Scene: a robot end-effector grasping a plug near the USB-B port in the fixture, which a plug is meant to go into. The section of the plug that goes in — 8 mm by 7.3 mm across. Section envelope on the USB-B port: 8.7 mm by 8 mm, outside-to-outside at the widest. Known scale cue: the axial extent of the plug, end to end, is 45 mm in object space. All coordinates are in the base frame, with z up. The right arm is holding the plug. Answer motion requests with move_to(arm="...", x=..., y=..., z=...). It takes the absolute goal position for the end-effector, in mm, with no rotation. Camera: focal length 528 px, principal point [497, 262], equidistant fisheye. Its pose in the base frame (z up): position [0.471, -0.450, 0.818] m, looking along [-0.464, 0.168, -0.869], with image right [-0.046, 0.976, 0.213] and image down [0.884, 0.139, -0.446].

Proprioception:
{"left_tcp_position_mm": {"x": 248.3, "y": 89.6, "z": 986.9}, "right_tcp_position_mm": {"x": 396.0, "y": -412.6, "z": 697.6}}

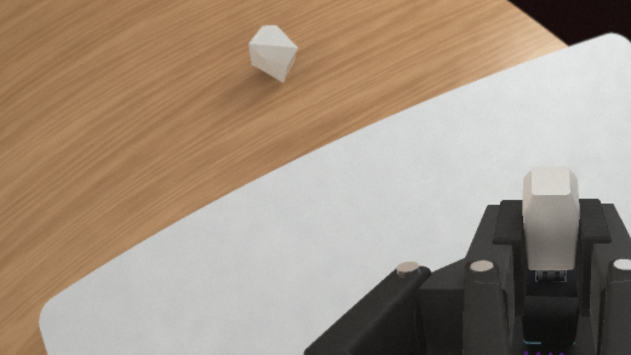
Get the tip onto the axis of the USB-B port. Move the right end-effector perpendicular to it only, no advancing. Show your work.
Now at {"x": 396.0, "y": -412.6, "z": 697.6}
Move by {"x": -1.3, "y": 0.1, "z": 0.0}
x: 396.0 - 1.3 = 394.7
y: -412.6 + 0.1 = -412.5
z: 697.6 + 0.0 = 697.6
=> move_to(arm="right", x=394.7, y=-412.5, z=697.6)

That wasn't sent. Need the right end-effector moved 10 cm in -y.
move_to(arm="right", x=396.0, y=-512.6, z=697.6)
